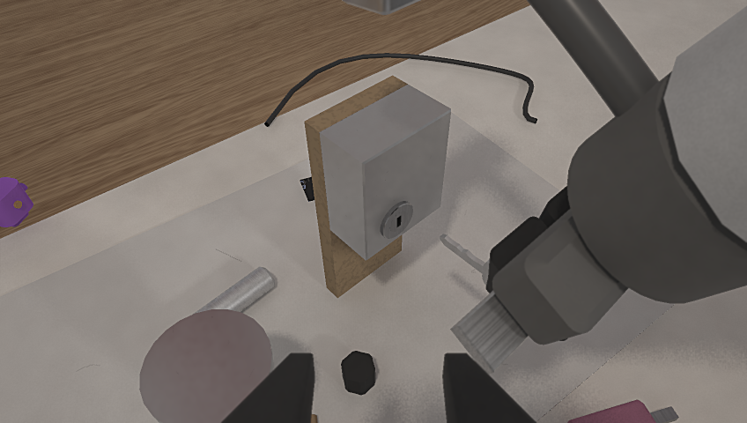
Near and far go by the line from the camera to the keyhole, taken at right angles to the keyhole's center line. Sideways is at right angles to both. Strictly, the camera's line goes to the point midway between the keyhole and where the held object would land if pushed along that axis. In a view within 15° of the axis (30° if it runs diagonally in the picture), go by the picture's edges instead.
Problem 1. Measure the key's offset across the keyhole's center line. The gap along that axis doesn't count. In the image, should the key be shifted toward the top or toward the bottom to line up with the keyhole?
Toward the bottom
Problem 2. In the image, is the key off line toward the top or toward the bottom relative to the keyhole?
Toward the top
